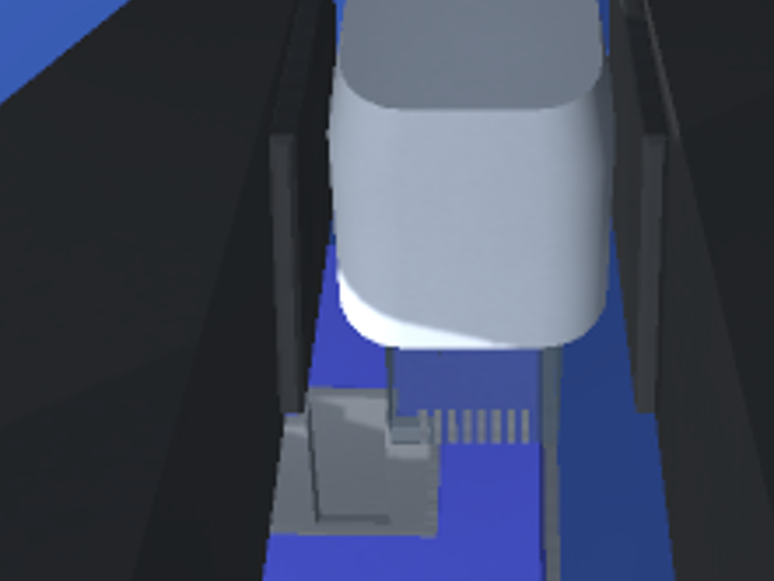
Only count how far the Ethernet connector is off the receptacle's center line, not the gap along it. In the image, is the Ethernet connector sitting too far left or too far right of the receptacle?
Right

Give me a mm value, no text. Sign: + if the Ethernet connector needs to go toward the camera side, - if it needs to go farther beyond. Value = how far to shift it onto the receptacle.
1.3

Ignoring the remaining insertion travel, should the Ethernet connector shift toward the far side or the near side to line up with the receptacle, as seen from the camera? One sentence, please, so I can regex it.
It should shift toward the near side.

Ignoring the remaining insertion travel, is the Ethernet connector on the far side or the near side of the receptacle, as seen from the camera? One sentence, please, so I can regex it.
It is on the far side.
